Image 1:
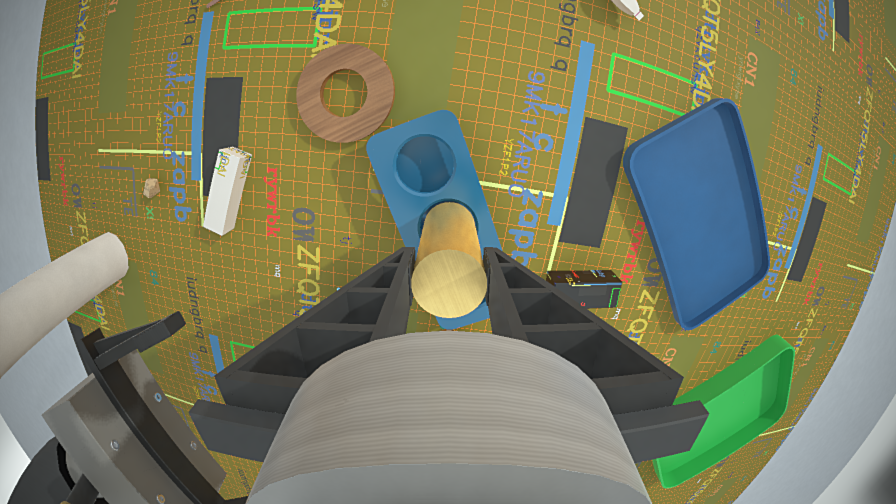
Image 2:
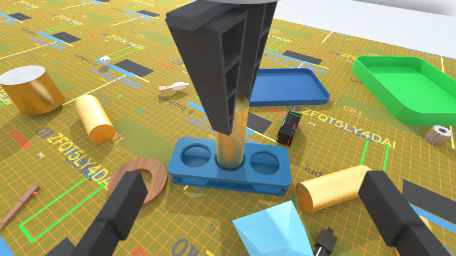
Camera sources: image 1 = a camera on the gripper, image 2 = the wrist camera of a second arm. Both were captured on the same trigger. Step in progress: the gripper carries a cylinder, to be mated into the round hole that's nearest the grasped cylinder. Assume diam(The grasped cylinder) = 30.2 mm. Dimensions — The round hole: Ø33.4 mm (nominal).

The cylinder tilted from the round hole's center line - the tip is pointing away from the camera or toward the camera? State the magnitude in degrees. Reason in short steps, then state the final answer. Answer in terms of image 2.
If it were straight, the cylinder would be seen about 39° from end-on
It's seen about 38° from end-on
Its rear end leans 39 - 38 = 1° toward the camera, so its tip points away from the camera
=> Away, 1°
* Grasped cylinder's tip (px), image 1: (449, 226)
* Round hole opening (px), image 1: (448, 228)
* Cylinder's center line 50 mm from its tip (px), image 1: (449, 258)
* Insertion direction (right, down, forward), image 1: [-0.01, -0.35, 0.94]
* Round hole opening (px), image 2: (230, 158)
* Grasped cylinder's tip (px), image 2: (229, 157)
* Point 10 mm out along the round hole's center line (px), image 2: (230, 152)
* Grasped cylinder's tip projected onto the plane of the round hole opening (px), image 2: (229, 157)
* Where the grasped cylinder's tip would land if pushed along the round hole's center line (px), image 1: (449, 226)
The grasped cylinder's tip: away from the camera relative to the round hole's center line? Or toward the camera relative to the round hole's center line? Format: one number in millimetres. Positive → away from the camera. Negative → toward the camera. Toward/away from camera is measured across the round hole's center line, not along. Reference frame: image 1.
-0.9
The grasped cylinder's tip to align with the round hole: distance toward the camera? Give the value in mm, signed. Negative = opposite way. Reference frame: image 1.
-0.9
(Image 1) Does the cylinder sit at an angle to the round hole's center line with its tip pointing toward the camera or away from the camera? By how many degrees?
0°
